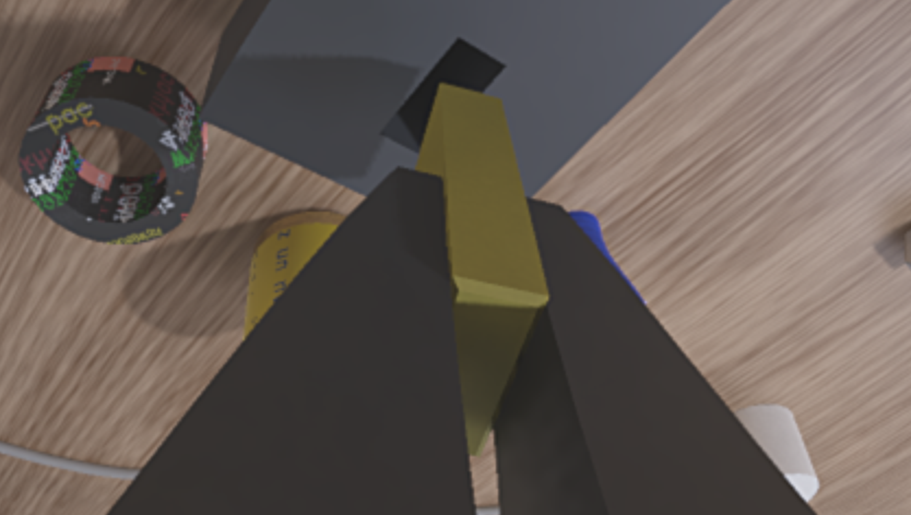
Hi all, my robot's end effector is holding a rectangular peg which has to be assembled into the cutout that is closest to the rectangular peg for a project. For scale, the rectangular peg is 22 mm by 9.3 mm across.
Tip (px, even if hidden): [450, 153]
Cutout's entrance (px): [441, 100]
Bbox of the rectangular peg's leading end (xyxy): [409, 87, 493, 215]
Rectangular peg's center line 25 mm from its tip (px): [456, 237]
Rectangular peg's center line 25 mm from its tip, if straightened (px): [466, 271]
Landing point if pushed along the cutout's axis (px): [443, 105]
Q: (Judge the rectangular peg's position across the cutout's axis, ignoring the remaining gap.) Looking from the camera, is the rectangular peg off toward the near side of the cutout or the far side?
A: Far side
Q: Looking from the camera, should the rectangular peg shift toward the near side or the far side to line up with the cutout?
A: Near side
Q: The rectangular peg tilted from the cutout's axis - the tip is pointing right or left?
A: Right
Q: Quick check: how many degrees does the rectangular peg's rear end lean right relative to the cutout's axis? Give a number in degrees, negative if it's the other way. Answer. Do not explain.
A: -2
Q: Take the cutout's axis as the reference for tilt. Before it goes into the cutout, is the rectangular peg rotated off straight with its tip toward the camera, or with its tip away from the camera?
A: It's rotated with its tip away from the camera.
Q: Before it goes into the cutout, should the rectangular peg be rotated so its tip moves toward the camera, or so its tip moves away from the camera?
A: It should be rotated so its tip moves toward the camera.
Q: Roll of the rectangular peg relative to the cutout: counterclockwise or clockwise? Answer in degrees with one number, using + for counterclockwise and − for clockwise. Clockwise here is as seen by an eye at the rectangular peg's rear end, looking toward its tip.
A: 20
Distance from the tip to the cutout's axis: 1 mm
